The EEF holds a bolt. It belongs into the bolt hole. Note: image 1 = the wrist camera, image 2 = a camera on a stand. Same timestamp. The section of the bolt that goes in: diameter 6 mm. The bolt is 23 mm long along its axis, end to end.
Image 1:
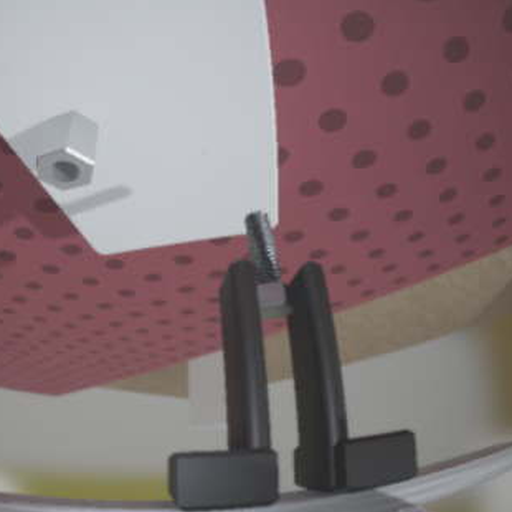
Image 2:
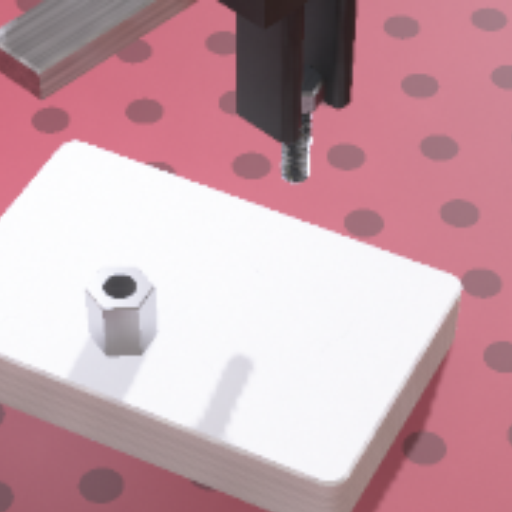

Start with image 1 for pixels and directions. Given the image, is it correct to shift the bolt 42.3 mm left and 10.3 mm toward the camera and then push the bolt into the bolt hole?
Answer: Yes. It's already straight, so go ahead.
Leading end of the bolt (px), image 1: (256, 217)
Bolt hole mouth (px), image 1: (64, 171)
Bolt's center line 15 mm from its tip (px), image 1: (267, 275)
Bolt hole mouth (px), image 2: (119, 286)
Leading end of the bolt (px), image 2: (294, 174)
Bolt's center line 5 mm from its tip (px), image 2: (295, 154)
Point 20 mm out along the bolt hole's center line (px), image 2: (113, 209)
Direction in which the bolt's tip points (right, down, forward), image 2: [-0.03, 0.53, 0.85]
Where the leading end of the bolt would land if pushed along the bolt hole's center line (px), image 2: (294, 198)
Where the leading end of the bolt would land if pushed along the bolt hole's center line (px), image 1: (252, 195)
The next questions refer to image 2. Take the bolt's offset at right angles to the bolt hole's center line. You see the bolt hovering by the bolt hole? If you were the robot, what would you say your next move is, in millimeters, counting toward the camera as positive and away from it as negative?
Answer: +24.6 mm
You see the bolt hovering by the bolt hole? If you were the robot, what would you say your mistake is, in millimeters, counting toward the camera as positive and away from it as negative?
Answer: -24.6 mm
